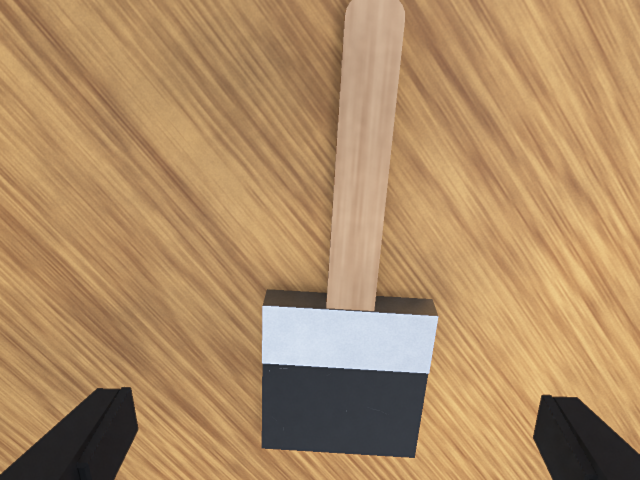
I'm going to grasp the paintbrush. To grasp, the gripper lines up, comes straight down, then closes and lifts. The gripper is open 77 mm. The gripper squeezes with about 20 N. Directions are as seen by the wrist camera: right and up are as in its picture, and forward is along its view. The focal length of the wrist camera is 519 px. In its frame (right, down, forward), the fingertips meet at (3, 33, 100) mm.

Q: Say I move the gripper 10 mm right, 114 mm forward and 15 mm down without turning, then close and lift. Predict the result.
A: It's held firmly, and lifts cleanly.
